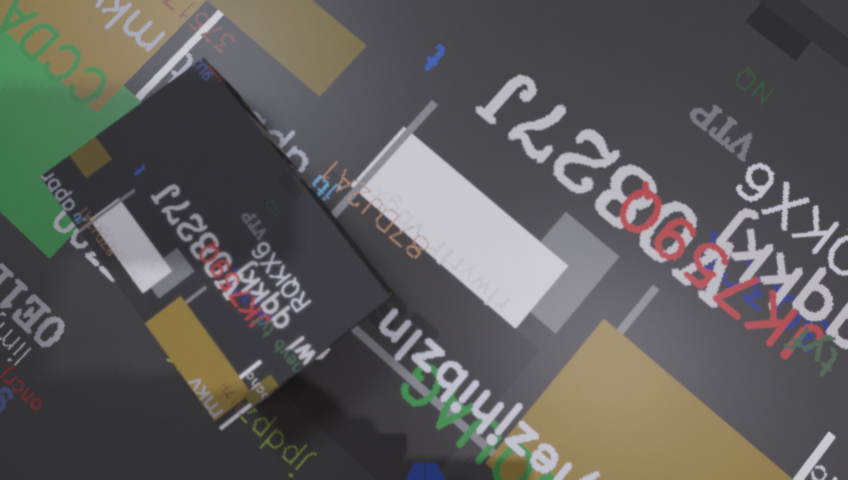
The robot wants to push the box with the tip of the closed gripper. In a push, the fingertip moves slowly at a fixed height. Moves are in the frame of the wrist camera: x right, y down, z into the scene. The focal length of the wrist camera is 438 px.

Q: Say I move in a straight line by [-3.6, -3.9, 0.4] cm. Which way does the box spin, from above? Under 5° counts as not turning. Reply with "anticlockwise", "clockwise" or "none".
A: none

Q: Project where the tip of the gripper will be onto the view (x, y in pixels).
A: [285, 306]
